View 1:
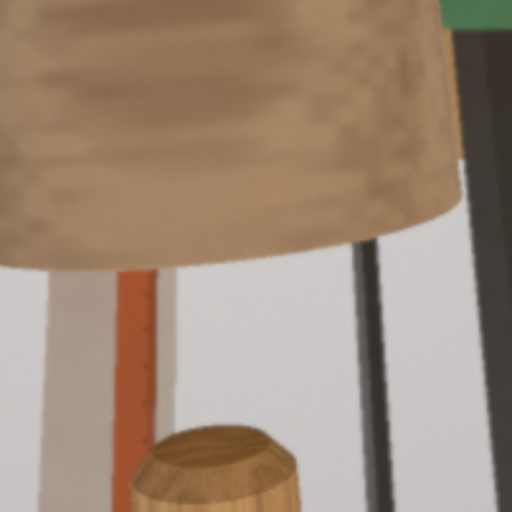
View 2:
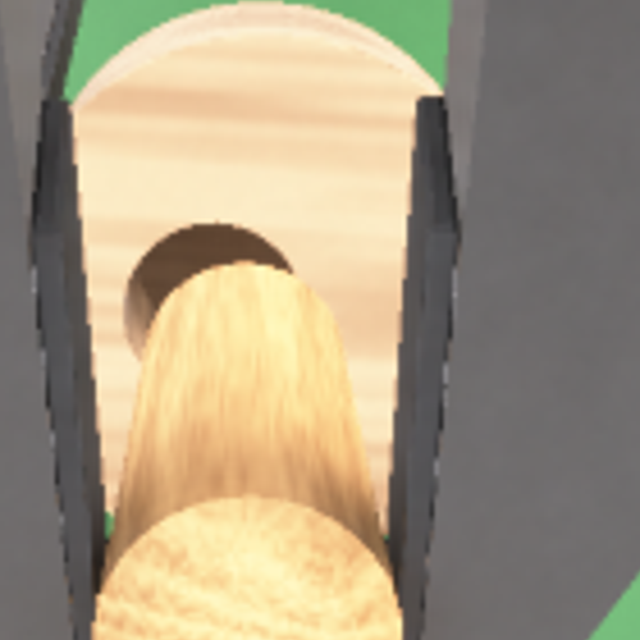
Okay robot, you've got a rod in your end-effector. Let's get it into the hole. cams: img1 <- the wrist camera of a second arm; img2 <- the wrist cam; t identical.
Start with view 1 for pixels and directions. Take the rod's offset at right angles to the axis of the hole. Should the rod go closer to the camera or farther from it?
Farther

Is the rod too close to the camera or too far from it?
Too close

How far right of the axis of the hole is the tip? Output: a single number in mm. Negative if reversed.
2.2
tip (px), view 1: (211,445)
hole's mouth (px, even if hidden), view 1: (163,217)
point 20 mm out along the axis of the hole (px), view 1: (186,456)
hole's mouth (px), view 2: (213,313)
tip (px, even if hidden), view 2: (244,356)
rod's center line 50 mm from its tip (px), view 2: (247,592)
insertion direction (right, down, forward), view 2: [-0.02, -0.32, 0.95]
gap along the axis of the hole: 18.8 mm
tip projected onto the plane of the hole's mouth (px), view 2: (243,301)
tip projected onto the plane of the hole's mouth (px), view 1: (189,217)
